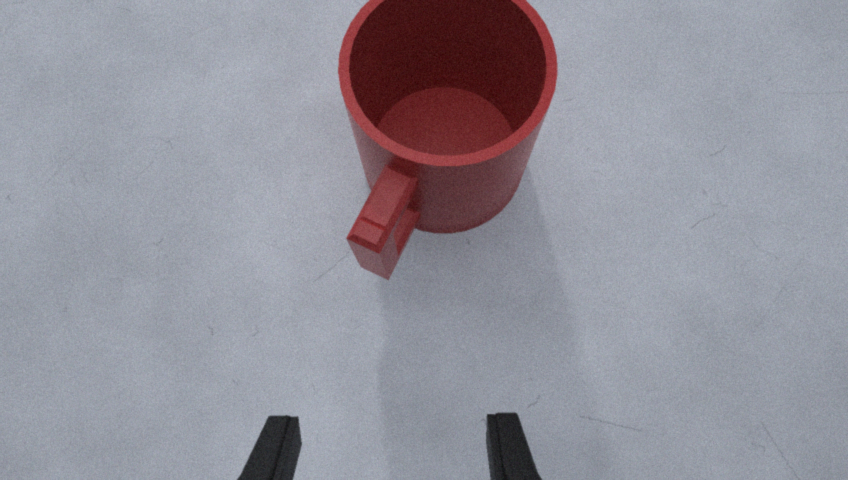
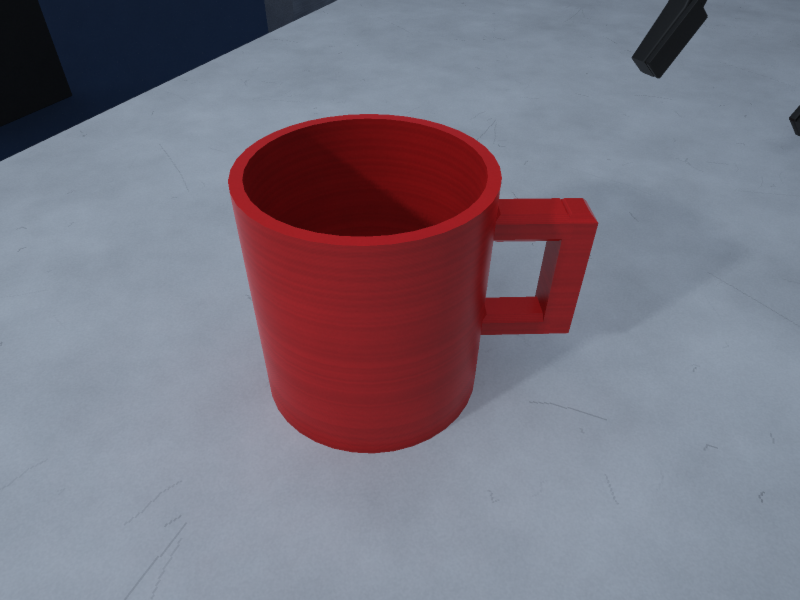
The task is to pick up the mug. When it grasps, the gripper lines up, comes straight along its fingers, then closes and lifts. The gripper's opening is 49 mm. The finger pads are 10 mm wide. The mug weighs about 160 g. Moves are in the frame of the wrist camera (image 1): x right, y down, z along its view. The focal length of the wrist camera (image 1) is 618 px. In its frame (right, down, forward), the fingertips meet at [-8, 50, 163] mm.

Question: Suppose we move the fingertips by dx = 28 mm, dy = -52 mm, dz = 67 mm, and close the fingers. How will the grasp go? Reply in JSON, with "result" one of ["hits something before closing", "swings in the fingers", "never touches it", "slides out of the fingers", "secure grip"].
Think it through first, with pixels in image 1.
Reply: Open fingertips: [411, 234] and [543, 232]
Their height above the table: 29 mm
Way in: a finger hits the mug at [385, 254].
Answer: {"result": "hits something before closing"}

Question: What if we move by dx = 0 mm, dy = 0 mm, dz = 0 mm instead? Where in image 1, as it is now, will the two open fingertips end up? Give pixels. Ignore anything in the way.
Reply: [302, 427] and [487, 425]

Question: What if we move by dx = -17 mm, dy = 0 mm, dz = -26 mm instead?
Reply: [199, 465] and [419, 462]

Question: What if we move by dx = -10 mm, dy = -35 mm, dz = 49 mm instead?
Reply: [301, 283] and [443, 281]

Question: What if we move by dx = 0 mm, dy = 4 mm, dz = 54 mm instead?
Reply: [331, 394] and [470, 392]

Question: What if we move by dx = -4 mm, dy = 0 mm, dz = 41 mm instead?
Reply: [314, 391] and [463, 389]

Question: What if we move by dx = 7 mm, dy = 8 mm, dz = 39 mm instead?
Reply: [345, 416] and [495, 415]

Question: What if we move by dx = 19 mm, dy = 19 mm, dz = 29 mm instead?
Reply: [379, 460] and [536, 458]
